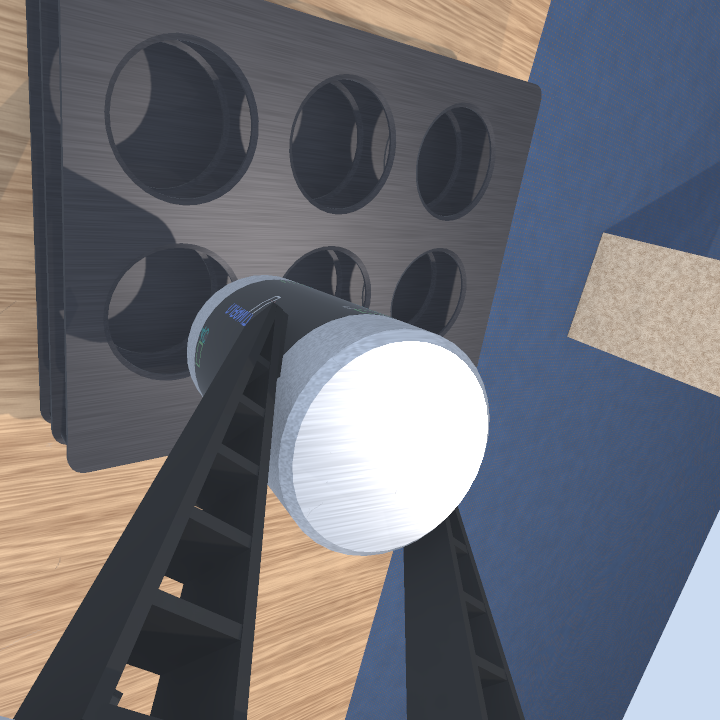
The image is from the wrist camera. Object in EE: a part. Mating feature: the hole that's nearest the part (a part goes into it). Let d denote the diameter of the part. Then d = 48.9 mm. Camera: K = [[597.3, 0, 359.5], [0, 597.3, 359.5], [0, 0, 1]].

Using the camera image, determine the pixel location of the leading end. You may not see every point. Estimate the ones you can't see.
x=261, y=348

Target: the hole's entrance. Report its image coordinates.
x=178, y=314

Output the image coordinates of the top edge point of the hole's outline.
x=168, y=249

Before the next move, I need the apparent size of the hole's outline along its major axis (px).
135 px

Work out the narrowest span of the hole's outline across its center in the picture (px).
120 px

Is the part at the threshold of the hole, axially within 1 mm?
no

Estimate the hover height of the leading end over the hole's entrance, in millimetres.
49.1 mm

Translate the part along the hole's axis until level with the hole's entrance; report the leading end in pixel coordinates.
x=198, y=303

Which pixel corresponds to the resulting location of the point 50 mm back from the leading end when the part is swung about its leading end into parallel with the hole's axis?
x=352, y=412

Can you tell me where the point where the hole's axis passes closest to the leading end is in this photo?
x=238, y=361

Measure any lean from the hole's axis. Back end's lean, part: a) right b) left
b

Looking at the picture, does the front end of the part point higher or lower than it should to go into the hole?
lower

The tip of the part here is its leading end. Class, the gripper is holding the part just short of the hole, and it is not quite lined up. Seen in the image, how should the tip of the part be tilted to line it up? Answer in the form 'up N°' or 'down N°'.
up 10°

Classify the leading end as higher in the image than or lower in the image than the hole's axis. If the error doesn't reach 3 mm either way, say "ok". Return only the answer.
ok

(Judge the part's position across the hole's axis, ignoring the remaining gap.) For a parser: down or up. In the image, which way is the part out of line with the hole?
up

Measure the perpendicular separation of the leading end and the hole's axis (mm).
8.9 mm
